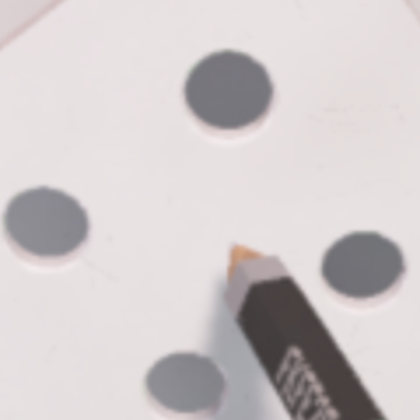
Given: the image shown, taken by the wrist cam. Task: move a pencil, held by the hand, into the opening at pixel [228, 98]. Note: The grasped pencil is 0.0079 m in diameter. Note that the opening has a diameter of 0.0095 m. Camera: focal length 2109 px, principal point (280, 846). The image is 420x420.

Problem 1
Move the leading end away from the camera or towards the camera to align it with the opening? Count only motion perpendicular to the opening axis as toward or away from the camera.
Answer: towards

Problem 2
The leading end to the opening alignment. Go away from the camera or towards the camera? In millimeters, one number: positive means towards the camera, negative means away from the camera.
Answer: 12

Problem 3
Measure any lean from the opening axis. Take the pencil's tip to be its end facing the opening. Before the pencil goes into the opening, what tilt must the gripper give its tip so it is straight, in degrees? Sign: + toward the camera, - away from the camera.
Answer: +8°

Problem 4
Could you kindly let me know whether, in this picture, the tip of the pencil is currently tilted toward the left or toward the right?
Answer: The tip is tilted toward the left.

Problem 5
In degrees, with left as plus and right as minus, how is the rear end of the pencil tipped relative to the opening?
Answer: -11°

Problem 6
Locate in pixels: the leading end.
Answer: (232, 244)

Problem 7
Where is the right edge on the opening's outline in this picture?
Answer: (273, 97)

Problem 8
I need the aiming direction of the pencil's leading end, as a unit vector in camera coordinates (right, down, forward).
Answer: [-0.22, -0.56, 0.80]

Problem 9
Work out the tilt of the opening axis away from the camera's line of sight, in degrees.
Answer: 24

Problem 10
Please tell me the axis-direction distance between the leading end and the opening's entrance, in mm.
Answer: 9

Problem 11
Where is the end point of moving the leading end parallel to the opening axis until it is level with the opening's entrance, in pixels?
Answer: (232, 205)

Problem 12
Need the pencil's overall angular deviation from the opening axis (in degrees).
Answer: 14
